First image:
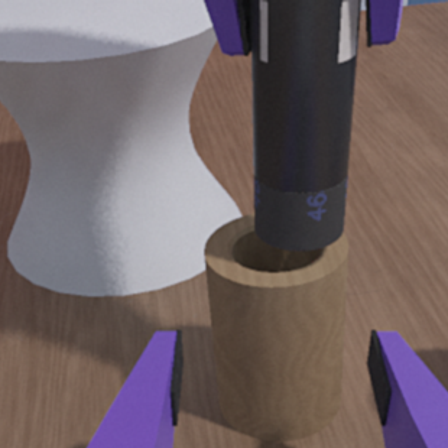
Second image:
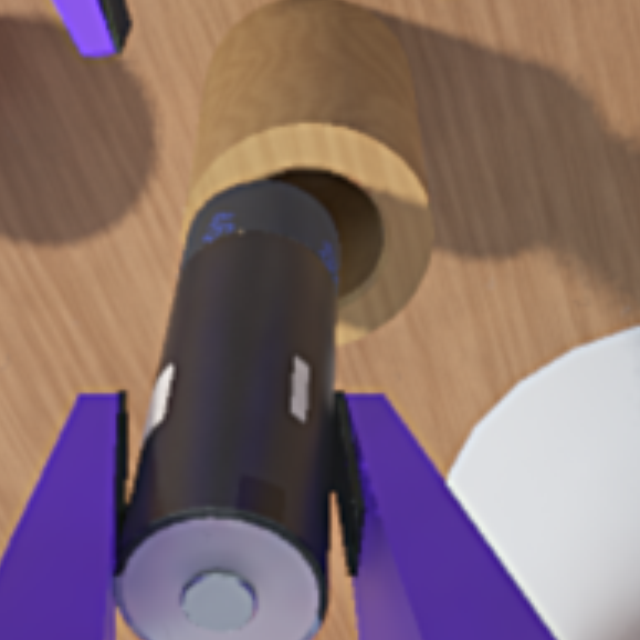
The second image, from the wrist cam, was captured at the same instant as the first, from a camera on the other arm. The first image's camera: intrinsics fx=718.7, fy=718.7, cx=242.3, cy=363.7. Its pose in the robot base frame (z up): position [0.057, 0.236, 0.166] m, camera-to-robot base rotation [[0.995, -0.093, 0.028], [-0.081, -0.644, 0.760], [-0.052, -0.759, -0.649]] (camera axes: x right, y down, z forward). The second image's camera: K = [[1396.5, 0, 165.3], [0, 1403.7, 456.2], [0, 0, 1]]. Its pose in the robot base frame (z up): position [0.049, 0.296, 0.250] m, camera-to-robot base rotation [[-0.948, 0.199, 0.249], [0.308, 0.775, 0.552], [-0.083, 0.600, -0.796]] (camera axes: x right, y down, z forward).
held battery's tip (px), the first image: (298, 228)
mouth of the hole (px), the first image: (275, 246)
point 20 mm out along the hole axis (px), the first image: (273, 169)
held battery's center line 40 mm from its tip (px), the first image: (304, 51)
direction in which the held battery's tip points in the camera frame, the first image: [0.03, 0.75, 0.66]
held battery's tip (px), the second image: (262, 250)
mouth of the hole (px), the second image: (306, 242)
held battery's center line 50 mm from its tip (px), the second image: (235, 471)
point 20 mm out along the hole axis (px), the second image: (305, 317)
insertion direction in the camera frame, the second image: [0.08, -0.60, 0.80]
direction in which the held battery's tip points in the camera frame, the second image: [0.11, -0.59, 0.80]
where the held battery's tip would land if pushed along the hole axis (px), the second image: (263, 226)
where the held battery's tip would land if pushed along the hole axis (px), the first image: (298, 252)
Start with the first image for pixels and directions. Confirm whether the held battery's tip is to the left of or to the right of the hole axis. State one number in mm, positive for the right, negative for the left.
5.6
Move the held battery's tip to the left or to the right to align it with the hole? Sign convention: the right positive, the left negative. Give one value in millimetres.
-5.6
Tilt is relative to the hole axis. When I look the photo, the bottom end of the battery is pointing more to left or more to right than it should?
left
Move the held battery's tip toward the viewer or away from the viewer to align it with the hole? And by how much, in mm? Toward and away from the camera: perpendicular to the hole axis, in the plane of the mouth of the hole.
away, 3.3 mm
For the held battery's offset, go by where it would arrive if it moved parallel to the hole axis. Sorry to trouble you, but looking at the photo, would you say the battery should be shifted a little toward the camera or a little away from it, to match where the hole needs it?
away
